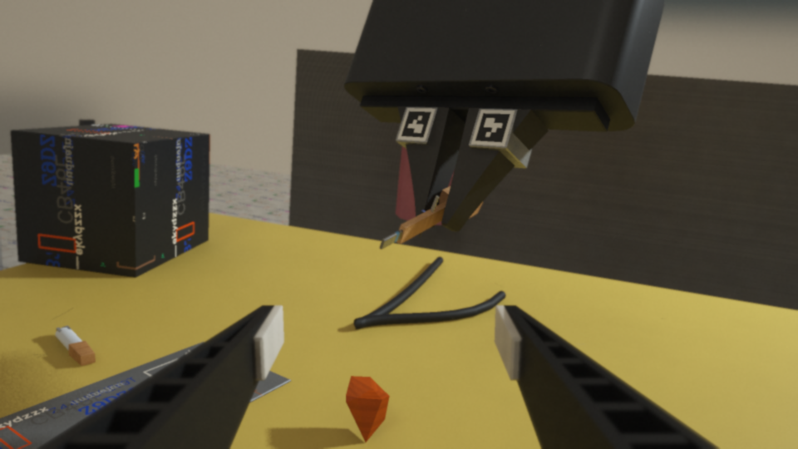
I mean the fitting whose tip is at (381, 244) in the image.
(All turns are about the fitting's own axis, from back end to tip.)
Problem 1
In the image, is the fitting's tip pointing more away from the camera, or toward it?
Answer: toward
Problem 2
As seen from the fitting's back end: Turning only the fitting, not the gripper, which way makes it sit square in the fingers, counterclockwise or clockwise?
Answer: clockwise
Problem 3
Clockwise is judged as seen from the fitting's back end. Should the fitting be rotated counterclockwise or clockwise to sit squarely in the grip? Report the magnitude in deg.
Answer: 28° clockwise
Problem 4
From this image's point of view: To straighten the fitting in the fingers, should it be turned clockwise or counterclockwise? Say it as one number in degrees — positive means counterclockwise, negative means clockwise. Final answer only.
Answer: +28
